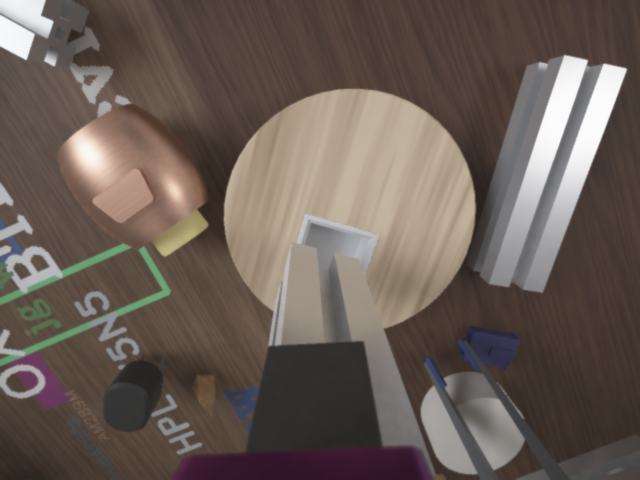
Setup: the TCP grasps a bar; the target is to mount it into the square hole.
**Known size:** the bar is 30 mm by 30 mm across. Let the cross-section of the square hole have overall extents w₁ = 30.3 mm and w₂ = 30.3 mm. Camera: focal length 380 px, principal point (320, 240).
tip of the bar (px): (316, 281)
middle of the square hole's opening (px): (331, 259)
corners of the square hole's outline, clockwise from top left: (311, 223), (369, 240), (350, 293), (294, 278)
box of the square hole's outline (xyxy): [294, 223, 369, 293]
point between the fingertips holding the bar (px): (323, 431)
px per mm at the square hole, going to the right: 2.0
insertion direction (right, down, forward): [-0.03, -0.29, 0.96]
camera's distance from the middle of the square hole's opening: 19.3 cm
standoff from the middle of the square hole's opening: 24.9 mm
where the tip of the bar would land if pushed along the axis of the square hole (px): (314, 261)
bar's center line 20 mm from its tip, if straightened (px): (317, 300)

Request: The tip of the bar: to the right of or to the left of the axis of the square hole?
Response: left

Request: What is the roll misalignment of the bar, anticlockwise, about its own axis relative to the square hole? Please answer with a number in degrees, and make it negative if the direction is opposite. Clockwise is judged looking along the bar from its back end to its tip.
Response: 1

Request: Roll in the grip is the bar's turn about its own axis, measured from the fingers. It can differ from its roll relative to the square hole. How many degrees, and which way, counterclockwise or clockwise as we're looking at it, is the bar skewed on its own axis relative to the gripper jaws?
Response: 19 degrees clockwise

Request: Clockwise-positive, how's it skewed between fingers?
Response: +19°
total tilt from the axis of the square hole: 2 degrees
